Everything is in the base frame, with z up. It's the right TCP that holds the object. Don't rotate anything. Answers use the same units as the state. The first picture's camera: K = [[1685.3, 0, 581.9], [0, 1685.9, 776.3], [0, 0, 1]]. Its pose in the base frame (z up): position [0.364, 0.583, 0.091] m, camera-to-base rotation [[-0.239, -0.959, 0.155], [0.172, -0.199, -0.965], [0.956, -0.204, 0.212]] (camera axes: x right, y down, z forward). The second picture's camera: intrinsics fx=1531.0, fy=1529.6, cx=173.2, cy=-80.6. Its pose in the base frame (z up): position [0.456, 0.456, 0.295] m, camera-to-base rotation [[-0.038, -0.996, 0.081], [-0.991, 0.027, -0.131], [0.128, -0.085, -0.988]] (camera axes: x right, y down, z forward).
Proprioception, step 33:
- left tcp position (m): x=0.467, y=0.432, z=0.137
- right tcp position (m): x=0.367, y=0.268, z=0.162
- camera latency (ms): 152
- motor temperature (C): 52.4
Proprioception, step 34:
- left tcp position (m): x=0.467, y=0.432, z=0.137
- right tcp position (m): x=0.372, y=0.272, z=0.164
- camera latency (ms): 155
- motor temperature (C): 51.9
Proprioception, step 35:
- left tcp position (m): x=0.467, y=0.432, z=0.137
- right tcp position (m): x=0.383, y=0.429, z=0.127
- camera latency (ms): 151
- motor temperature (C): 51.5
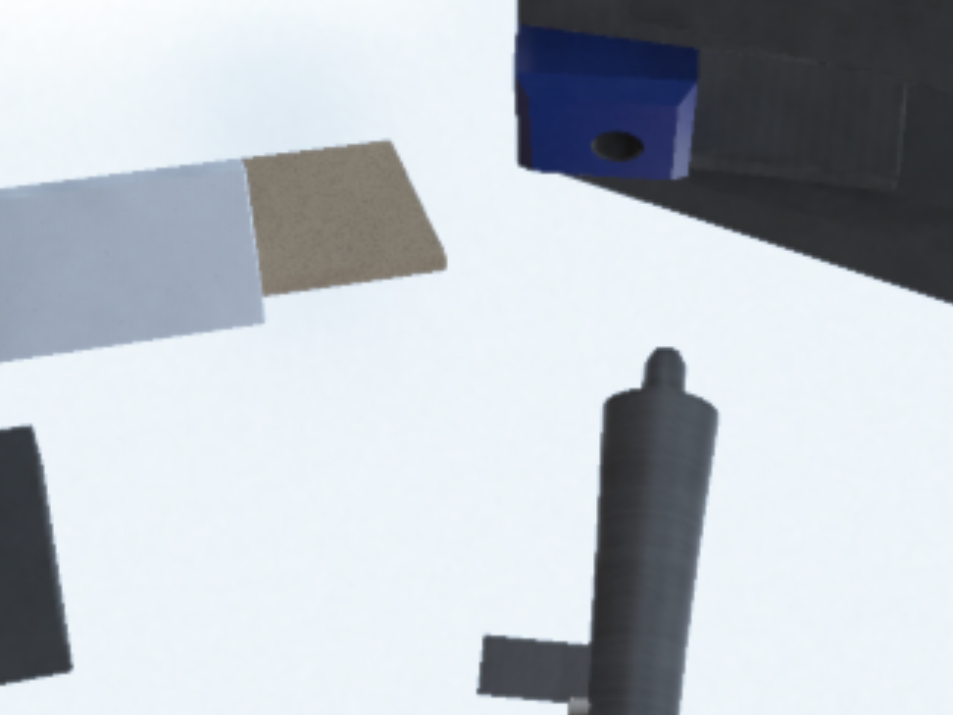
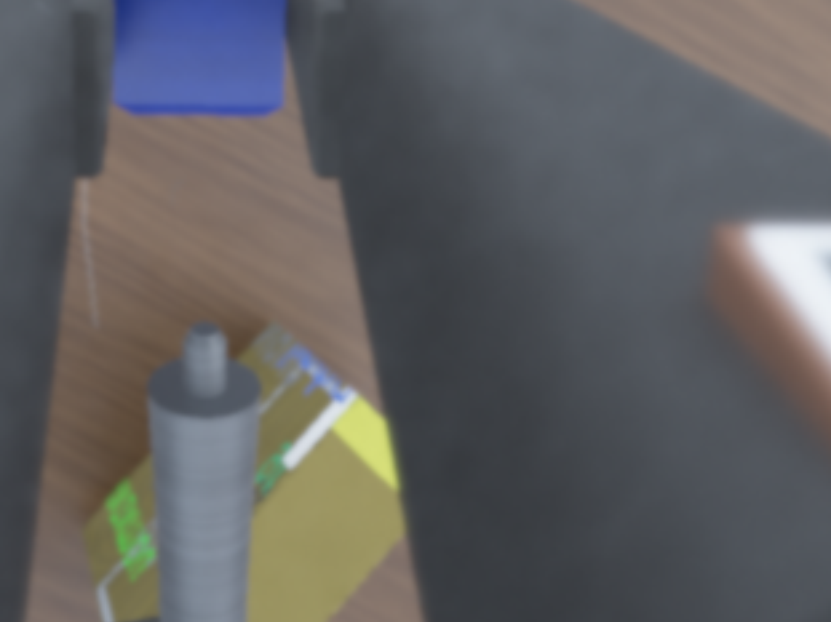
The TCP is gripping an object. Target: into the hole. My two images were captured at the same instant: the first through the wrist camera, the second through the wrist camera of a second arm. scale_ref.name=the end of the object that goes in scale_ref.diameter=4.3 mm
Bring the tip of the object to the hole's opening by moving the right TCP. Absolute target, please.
x=0.406, y=0.428, z=0.128
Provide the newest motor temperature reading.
51.5 C
